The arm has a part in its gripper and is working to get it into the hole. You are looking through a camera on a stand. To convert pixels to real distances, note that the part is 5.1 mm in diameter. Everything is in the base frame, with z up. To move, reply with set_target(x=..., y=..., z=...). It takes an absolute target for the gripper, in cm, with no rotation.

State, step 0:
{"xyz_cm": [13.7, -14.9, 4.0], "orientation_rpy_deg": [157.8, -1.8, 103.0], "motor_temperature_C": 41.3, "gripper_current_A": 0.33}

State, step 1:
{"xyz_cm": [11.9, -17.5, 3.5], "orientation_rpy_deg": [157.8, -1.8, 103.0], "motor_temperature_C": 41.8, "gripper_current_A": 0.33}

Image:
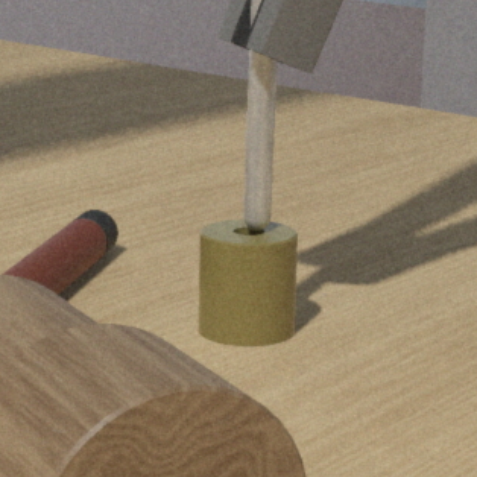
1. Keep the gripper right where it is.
set_target(x=11.9, y=-17.5, z=3.5)

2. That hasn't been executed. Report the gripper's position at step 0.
[13.7, -14.9, 4.0]
